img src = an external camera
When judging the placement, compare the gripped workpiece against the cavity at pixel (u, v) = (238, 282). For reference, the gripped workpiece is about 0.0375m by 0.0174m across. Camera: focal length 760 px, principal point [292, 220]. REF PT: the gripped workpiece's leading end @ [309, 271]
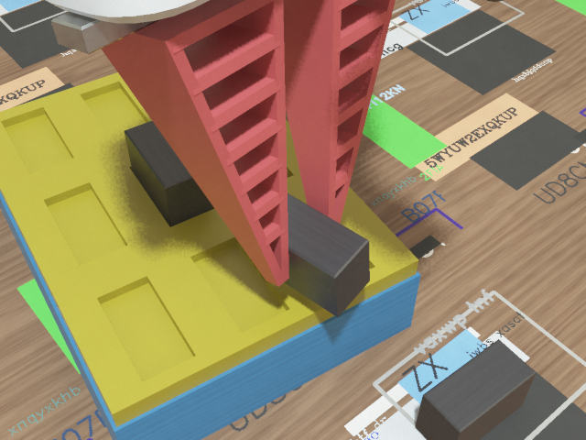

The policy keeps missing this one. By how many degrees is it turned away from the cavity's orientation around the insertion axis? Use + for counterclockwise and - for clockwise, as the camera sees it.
19°

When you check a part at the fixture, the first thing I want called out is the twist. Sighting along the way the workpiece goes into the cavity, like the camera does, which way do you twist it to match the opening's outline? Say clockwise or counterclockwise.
clockwise

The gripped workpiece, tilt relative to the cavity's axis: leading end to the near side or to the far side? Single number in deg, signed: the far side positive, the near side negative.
+5

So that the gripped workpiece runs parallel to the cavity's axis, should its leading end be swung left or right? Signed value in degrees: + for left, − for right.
+5

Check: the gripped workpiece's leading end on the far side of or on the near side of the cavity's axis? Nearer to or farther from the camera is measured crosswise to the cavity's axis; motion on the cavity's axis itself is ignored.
near side

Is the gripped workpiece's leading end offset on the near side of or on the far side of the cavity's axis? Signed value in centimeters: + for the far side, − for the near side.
-0.56

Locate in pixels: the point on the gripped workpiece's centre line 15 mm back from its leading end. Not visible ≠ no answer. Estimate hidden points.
[306, 245]

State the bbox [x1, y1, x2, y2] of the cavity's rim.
[190, 236, 290, 332]

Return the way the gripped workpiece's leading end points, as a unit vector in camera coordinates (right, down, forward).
[0.09, 0.61, 0.79]

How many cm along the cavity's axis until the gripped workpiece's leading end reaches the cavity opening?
1.14 cm

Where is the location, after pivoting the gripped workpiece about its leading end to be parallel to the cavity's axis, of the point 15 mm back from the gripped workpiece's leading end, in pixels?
[310, 242]

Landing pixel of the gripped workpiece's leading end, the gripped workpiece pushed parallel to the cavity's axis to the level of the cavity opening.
[308, 292]
